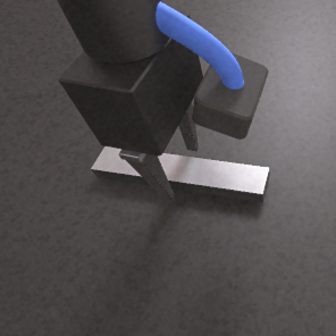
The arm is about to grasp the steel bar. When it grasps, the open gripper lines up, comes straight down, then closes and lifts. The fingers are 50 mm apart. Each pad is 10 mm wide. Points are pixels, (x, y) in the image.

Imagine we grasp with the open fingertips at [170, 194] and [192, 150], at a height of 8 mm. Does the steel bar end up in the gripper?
Yes.
